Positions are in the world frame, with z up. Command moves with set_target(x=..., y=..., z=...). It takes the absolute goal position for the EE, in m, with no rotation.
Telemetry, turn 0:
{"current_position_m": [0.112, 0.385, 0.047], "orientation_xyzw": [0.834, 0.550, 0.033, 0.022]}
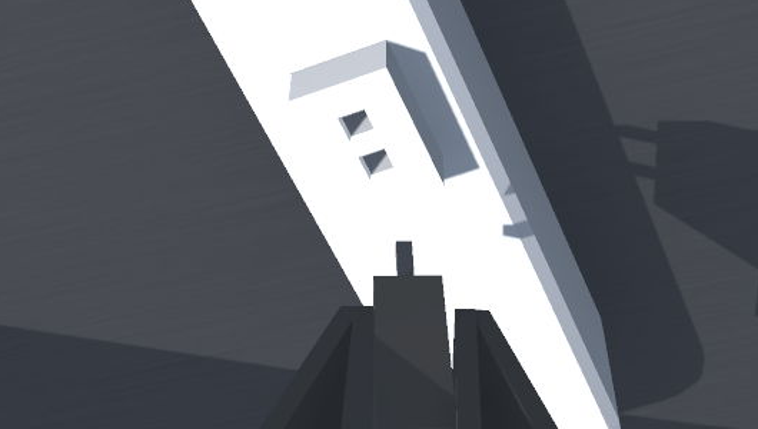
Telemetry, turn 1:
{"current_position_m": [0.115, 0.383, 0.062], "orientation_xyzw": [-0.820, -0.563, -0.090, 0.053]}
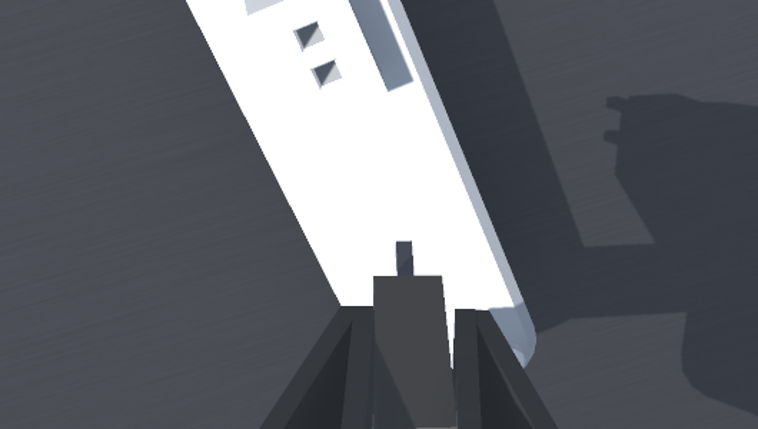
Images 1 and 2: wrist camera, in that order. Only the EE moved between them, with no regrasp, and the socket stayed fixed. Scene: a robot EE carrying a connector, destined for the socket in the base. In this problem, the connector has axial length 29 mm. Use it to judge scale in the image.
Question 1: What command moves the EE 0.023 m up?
set_target(x=0.115, y=0.383, z=0.085)
